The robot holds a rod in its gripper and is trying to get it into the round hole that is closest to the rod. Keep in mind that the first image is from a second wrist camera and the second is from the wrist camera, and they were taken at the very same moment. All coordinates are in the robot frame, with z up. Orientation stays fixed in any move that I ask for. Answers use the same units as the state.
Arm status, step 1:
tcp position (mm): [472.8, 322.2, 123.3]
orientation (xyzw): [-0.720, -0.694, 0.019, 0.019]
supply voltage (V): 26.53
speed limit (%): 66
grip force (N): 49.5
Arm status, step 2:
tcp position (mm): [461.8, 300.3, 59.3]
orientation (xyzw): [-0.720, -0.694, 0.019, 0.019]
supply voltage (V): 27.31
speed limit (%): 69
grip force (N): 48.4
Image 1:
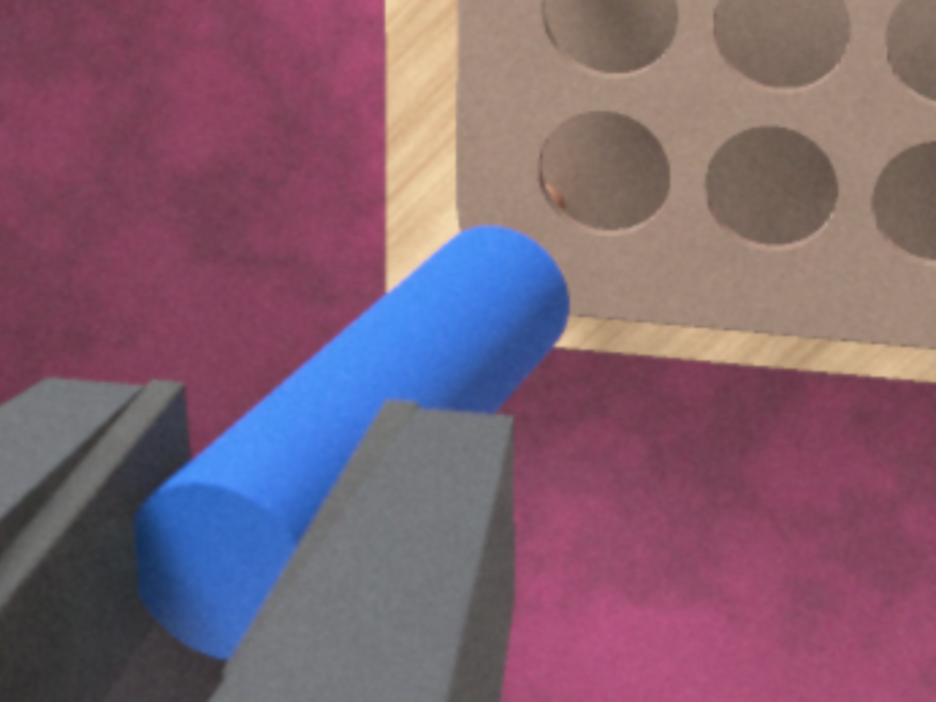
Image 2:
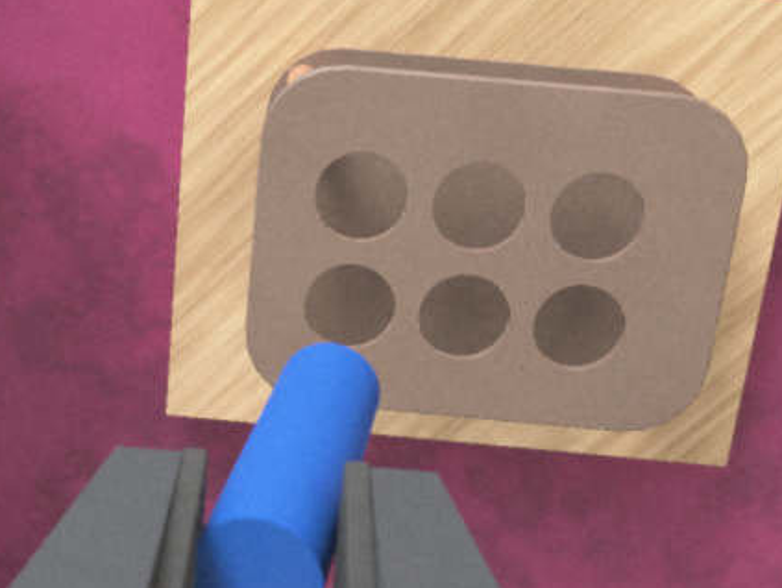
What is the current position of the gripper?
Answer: [461.8, 300.3, 59.3]
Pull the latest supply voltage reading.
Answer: 27.31 V
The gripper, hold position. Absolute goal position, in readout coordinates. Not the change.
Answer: [461.8, 300.3, 59.3]
